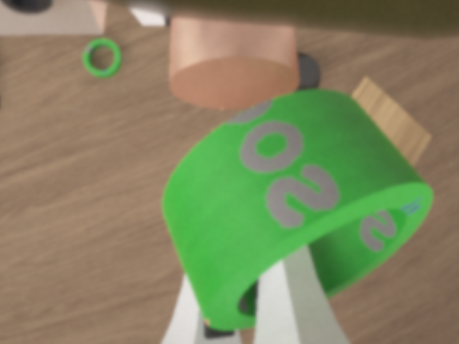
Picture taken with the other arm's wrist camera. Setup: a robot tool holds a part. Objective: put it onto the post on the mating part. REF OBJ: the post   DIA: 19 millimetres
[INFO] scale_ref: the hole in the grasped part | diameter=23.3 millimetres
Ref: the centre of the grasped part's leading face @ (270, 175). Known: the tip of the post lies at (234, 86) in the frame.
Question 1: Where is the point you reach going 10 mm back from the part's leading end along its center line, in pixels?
(304, 232)

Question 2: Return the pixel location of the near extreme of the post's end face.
(230, 56)

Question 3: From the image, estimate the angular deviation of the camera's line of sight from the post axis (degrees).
66.6 deg

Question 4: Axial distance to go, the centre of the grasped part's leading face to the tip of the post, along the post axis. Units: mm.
13 mm

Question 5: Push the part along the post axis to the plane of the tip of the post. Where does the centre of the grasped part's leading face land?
(265, 89)

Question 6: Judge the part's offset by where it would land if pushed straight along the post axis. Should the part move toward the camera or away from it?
toward

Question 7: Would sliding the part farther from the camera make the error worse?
Yes

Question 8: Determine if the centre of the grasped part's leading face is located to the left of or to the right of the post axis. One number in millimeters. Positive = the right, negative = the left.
+5

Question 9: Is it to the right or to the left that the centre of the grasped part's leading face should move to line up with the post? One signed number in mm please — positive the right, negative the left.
-5

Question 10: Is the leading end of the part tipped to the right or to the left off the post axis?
left

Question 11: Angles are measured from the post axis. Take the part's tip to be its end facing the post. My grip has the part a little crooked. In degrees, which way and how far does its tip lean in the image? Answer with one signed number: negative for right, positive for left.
22.4°

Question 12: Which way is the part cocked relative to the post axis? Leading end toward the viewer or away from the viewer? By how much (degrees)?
away, 22.6 deg
